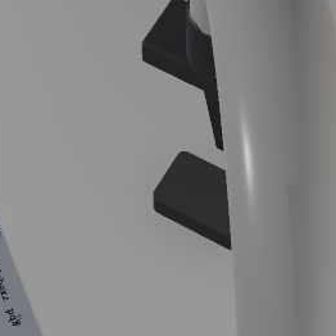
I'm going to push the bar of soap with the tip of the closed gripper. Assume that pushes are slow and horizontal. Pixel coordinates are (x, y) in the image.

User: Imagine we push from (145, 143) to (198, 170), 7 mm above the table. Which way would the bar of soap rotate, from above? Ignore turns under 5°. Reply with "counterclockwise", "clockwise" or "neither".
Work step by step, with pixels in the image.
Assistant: In the image, it goes mostly right.
The center of mass is at (207, 200).
The push's line passes above the center of mass.
Pushing right, above the center of mass, turns it clockwise.
Answer: clockwise
